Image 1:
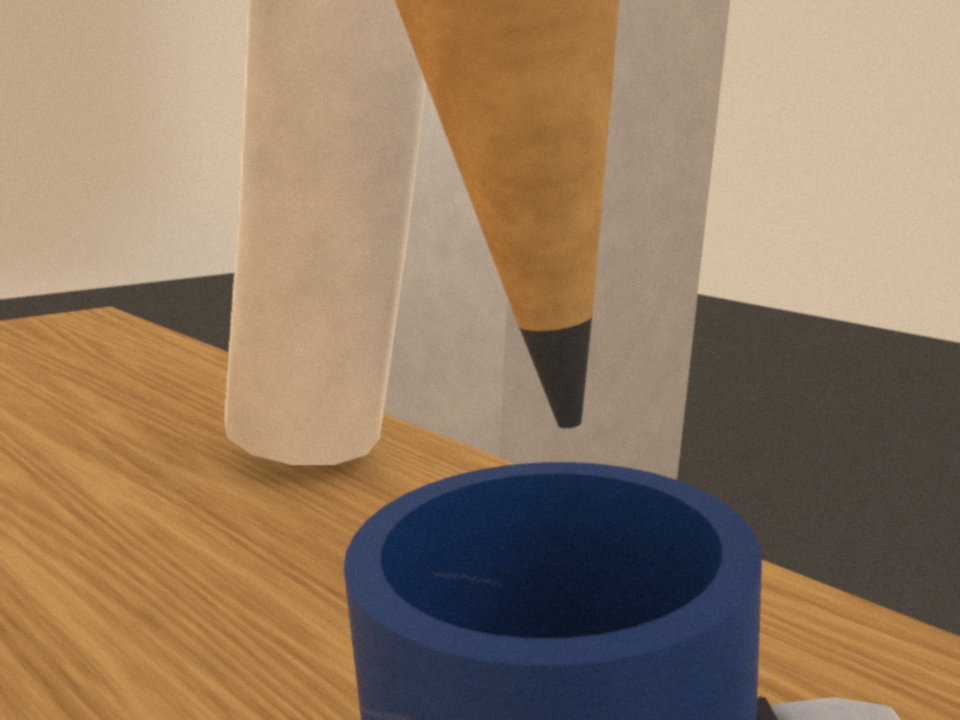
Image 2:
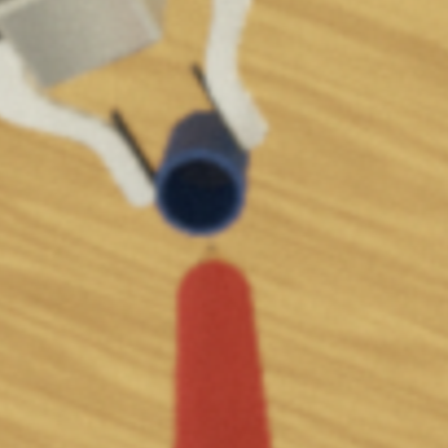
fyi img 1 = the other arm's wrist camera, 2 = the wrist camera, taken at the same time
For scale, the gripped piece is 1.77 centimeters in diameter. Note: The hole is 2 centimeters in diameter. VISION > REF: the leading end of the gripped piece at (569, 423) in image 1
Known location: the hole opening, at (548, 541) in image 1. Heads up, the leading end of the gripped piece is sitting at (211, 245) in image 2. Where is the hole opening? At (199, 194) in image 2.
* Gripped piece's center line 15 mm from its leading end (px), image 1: (541, 221)
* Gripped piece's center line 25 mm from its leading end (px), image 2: (213, 283)
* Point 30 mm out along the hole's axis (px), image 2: (190, 242)
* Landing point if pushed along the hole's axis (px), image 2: (212, 242)
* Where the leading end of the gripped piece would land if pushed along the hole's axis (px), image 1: (570, 453)
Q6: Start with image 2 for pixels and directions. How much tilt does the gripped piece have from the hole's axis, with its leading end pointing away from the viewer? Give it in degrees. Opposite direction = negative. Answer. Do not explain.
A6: +4
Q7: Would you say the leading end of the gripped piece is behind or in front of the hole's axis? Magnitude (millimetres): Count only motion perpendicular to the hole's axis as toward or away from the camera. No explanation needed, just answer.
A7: 12.6 mm behind
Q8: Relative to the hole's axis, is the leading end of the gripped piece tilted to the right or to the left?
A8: Left
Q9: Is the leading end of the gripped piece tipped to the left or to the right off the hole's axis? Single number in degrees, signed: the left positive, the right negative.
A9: +4
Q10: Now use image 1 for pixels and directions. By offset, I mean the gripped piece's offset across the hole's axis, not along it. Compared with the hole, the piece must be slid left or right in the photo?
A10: Left
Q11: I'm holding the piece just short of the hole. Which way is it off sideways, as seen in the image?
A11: Right.
